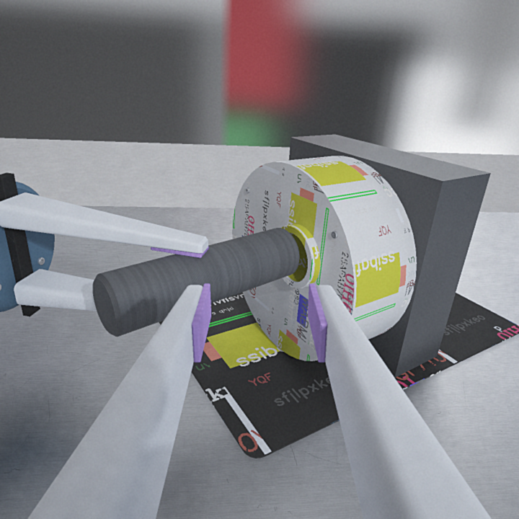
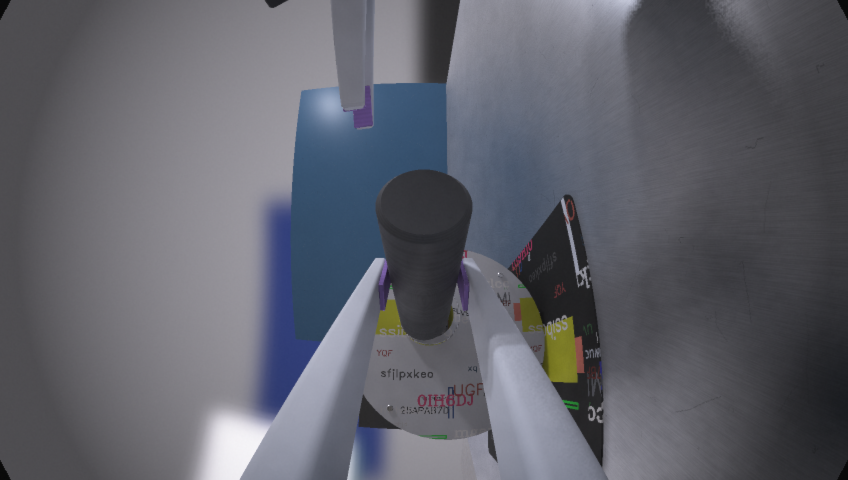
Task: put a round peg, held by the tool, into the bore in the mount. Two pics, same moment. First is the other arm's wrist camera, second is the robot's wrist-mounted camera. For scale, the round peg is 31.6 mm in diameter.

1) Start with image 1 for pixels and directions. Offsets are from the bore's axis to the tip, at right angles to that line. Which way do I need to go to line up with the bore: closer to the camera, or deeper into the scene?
Closer to the camera.

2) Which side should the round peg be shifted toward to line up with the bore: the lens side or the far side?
the lens side

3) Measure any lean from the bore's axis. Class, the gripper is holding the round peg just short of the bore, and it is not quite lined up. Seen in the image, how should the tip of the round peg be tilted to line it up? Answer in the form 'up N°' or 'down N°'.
down 3°

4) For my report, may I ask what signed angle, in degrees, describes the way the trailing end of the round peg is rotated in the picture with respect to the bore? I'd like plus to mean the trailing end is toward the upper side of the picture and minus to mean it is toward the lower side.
-3°

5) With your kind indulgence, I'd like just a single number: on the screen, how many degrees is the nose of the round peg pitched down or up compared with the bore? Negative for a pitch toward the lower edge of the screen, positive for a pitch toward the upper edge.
+3°

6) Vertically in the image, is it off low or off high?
High

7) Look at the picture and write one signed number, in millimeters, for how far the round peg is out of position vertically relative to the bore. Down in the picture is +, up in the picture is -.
-5 mm

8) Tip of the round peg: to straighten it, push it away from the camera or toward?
Toward

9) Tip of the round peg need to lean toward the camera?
Yes

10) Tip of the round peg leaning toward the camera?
No
